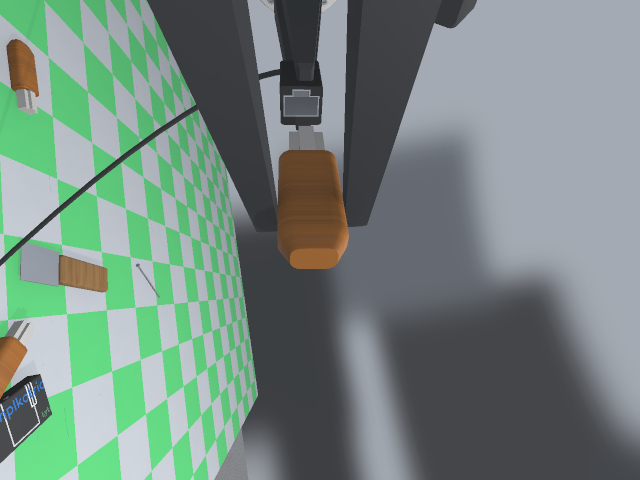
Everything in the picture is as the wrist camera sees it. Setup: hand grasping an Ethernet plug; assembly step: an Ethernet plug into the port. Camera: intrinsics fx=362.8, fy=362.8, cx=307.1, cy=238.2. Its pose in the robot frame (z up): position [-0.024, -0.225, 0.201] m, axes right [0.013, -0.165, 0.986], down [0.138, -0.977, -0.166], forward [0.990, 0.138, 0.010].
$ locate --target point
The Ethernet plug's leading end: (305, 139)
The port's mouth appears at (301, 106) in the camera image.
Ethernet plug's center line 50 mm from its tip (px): (313, 244)
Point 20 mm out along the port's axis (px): (303, 135)
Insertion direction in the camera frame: [-0.04, -0.73, 0.69]
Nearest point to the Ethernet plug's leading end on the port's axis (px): (302, 125)
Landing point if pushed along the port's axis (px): (303, 120)
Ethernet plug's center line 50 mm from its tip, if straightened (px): (313, 244)
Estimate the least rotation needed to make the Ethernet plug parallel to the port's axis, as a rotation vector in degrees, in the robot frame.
[0, 0, 0]
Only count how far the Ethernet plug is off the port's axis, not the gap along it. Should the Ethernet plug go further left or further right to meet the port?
left
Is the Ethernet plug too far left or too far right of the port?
right
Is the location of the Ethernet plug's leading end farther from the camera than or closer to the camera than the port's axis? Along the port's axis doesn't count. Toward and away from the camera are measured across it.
Farther
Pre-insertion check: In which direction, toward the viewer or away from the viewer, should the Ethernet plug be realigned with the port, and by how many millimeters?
Toward the viewer, 5.7 mm
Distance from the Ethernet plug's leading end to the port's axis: 5.7 mm
